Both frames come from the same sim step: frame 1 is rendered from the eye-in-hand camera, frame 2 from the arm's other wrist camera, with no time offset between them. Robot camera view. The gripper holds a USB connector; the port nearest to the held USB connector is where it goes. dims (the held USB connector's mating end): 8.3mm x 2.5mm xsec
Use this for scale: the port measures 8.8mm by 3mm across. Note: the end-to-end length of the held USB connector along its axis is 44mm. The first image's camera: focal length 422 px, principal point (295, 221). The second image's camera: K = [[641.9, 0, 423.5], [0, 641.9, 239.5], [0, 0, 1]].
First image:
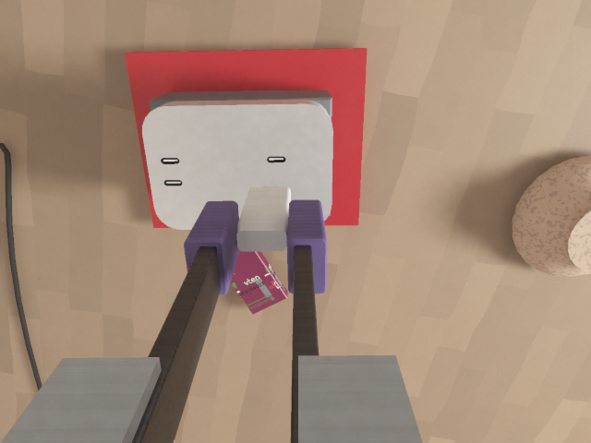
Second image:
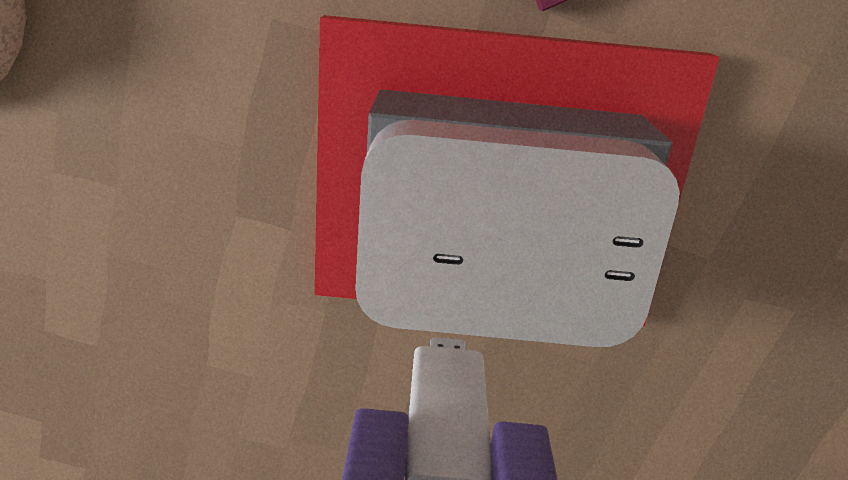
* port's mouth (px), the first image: (276, 159)
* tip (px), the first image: (271, 189)
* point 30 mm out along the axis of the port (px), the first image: (272, 179)
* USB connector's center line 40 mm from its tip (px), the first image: (262, 235)
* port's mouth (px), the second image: (448, 259)
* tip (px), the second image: (448, 342)
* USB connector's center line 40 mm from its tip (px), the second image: (447, 473)
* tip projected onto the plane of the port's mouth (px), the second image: (448, 259)
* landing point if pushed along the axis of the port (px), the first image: (276, 159)

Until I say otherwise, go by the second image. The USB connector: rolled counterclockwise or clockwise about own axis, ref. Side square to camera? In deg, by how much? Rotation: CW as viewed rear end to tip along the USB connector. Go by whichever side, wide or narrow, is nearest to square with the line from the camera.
clockwise, 6 degrees

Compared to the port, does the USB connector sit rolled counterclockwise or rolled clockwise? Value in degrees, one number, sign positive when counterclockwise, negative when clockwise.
0
